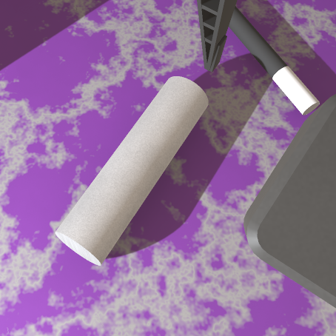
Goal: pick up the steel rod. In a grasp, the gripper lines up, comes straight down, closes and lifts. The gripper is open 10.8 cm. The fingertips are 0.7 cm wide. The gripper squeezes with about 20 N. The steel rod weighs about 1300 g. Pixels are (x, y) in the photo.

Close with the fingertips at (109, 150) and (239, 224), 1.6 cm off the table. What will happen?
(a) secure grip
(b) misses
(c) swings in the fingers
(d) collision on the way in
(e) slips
a
